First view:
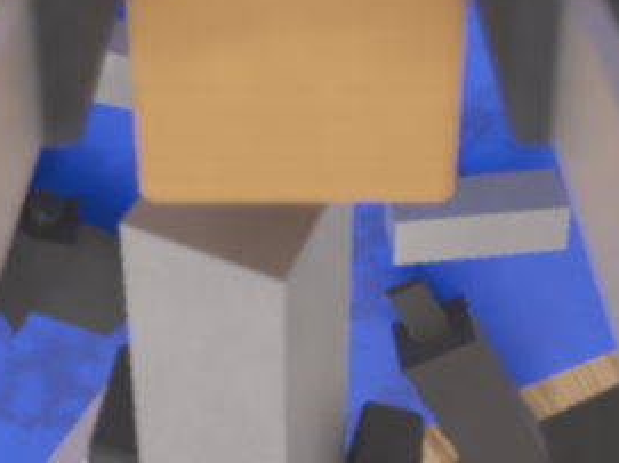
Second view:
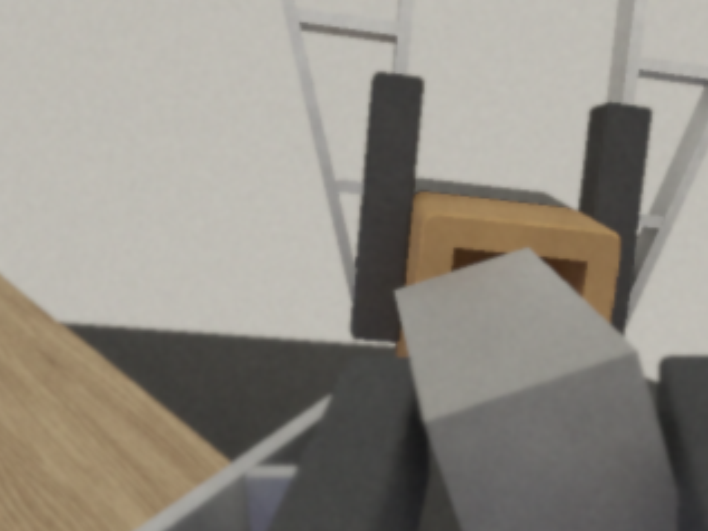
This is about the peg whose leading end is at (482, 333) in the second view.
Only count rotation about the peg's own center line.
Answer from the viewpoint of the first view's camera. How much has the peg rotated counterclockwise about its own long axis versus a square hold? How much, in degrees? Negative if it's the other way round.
-16
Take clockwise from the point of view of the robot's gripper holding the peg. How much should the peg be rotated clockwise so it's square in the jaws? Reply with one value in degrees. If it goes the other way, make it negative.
16
